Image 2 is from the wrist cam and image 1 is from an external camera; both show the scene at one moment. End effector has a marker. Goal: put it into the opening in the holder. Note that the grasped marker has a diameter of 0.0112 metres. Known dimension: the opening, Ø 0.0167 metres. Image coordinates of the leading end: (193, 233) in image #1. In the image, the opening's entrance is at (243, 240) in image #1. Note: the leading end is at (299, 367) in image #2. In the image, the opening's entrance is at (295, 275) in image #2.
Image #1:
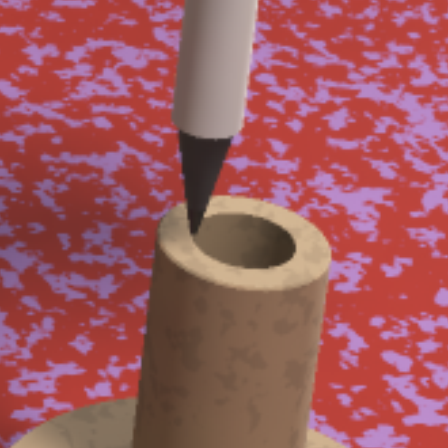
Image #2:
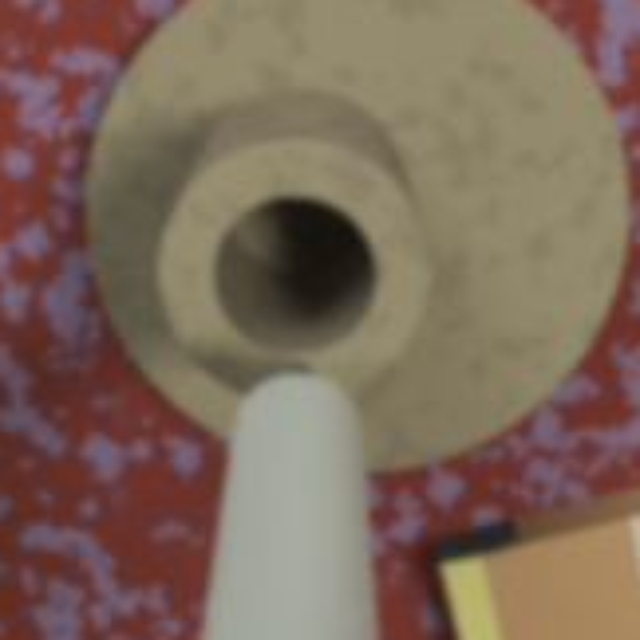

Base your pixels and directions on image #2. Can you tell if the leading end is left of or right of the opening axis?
Right
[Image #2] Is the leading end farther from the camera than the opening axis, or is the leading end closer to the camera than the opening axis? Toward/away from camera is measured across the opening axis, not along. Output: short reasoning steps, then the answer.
Image #2: leading end at (299, 367), opening at (295, 275)
Image #1: leading end at (193, 233), opening at (243, 240)
Let g be the gap along the axis, d the offset away from image #2's camera, and s the offset to the right in image #2
s ≈ 0.9 mm
In image #2 it looks 9.3 mm out along the axis: 0.23 g + 0.97 d - 0.01 s = 9.3
In image #1 it looks -0.2 mm out along the axis: 0.86 g - 0.2 d - 0.47 s = -0.2
Solving: g = 2.4 mm, d = 9.0 mm
Answer: Farther
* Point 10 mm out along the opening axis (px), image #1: (250, 185)
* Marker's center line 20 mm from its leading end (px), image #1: (206, 121)
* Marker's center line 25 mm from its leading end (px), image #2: (296, 452)
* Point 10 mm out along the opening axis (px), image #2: (293, 300)
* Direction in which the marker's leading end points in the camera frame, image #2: [0.01, -0.36, 0.93]
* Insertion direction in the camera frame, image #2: [0.01, -0.36, 0.93]
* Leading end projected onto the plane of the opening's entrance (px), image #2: (299, 361)
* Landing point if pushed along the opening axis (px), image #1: (191, 246)
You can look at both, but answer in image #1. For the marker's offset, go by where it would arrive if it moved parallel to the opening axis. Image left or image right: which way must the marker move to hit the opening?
Image right
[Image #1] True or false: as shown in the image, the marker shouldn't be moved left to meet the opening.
True
